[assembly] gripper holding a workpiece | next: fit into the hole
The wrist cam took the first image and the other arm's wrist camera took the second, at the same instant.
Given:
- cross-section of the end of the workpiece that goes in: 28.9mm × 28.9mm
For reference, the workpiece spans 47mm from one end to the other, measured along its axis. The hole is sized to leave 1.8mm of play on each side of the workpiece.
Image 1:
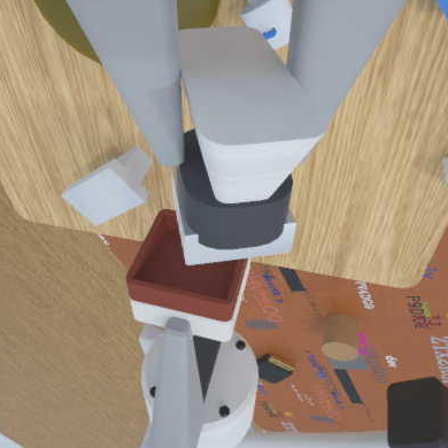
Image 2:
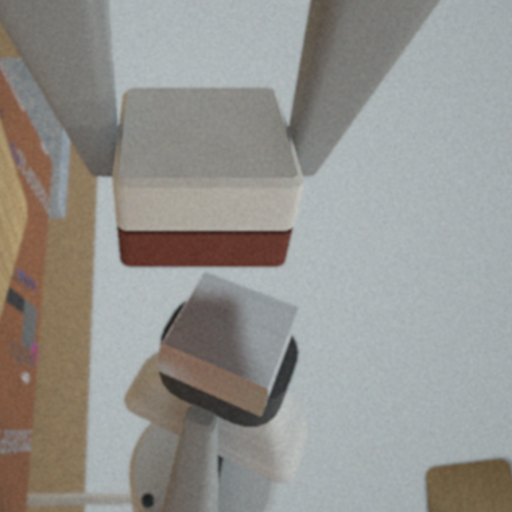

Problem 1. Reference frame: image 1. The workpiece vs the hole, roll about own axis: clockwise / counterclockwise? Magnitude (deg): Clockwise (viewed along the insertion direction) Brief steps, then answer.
Across its tip, its midline runs from x=181, y=230 to x=272, y=219
Matched to the hole, that would run from x=183, y=215 to x=274, y=233
So it's rolled about 26° counterclockwise
=> counterclockwise, 26°

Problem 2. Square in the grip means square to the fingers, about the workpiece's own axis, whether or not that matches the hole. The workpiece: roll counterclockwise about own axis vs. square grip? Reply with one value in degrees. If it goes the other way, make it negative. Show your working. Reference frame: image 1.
Across its tip, its midline runs from x=181, y=230 to x=272, y=219
Square in the fingers, that would run from x=180, y=224 to x=274, y=224
So it's rolled about 9° counterclockwise
=> +9

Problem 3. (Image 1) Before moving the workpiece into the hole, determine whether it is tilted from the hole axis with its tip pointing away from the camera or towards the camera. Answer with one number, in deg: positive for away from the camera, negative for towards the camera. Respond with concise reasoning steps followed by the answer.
Tip at x=227, y=224
30 mm back along its center line: x=232, y=137
If it were straight, that would be at x=230, y=139
The difference has a component of 2.7 px away from the camera
At about 2.31 px/mm, that's 2.7 / 2.31 = 1.2 mm
Its tail end leans asin(1.2 / 30) = 2° that way, so its tip points towards the camera
=> -2

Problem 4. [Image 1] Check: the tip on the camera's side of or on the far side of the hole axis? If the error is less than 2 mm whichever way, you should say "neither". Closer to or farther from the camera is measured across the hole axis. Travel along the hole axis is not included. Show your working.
Image 1: tip at x=227, y=224, hole at x=192, y=251
Image 2: tip at x=233, y=324, hole at x=199, y=210
Let g be the gap along the axis, d the offset away from image 1's camera, and s the offset to the right in image 1
s ≈ 11.5 mm
In image 1 it looks 7.4 mm out along the axis: 0.66 g + 0.75 d - 0.04 s = 7.4
In image 2 it looks 29.2 mm out along the axis: 0.75 g - 0.13 d + 0.65 s = 29.2
Solving: g = 26.7 mm, d = -13.0 mm
=> camera's side

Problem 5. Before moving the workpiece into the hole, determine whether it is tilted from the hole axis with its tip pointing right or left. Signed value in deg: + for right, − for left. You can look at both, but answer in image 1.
-1

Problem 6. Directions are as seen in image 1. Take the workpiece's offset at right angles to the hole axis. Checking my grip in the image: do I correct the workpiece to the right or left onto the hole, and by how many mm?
Left, 11.5 mm

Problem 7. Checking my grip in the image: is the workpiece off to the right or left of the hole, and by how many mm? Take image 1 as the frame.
Right, 11.5 mm
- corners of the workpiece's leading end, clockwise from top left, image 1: x=175, y=199, x=260, y=190, x=287, y=252, x=188, y=265
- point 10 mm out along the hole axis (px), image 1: x=191, y=232
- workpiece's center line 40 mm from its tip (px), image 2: x=217, y=401
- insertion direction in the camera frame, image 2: [0.00, -0.73, -0.69]
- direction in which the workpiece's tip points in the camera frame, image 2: [0.04, -0.73, -0.68]
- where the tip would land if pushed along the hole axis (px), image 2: x=243, y=253
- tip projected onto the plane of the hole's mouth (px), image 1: x=226, y=280
